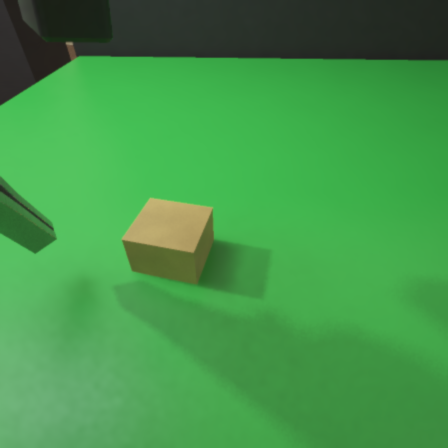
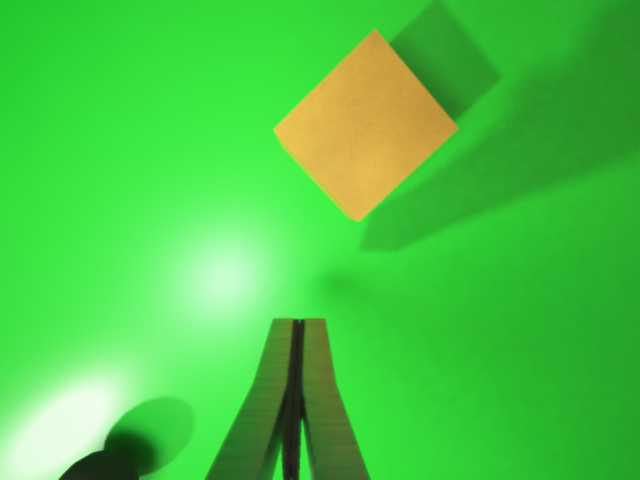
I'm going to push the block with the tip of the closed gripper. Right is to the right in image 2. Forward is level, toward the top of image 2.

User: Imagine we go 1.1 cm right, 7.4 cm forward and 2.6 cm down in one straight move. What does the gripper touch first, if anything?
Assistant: The block
